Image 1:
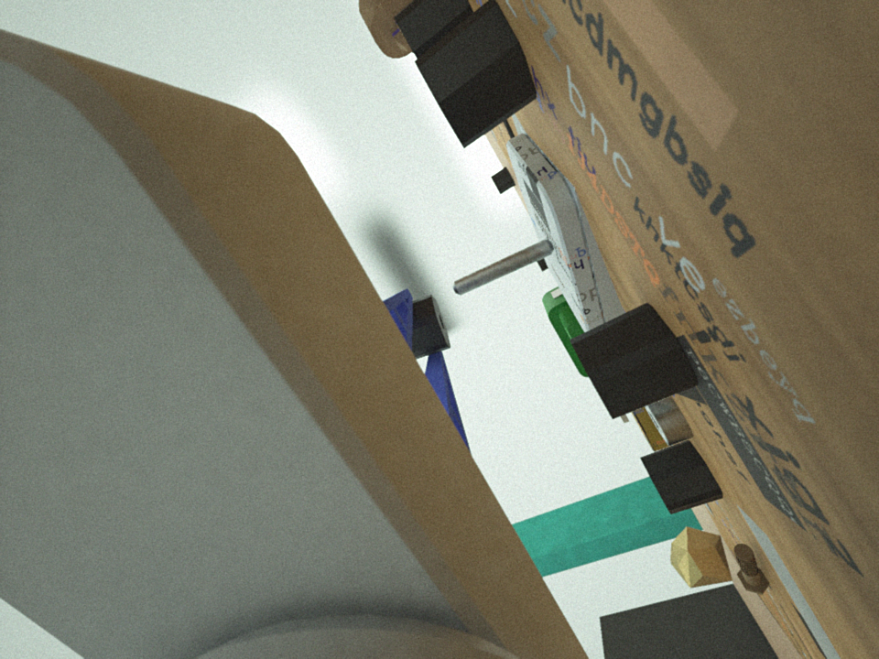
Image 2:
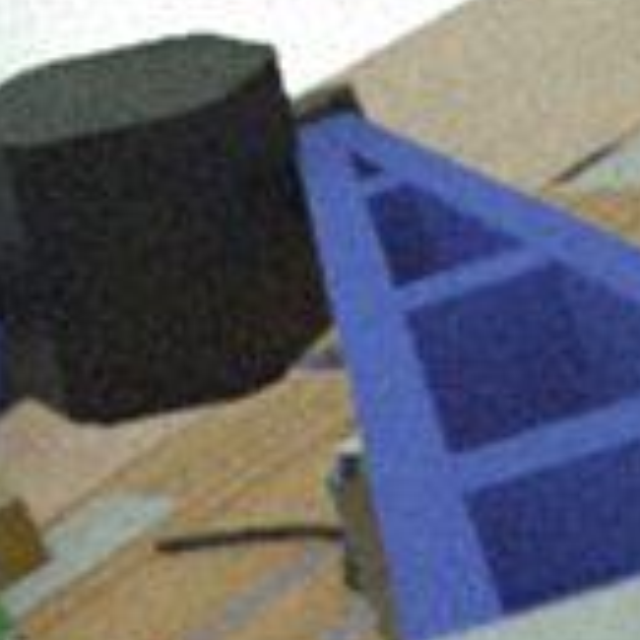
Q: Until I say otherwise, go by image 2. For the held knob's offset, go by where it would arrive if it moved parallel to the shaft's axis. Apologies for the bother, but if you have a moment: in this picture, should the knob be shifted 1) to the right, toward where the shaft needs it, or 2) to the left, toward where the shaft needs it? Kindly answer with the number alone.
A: 1
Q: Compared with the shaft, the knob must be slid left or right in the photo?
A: Right
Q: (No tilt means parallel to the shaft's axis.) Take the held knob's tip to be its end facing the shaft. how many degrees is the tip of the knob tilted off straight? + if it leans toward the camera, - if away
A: -4.8°
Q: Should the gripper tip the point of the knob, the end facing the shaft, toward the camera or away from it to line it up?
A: Toward the camera
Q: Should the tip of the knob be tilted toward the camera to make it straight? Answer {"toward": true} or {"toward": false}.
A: {"toward": true}
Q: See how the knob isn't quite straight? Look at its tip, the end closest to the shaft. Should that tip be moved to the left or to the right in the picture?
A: Right
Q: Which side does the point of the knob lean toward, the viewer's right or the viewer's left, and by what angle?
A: The viewer's left, 6.5°
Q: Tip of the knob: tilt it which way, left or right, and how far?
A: 6.5° to the right
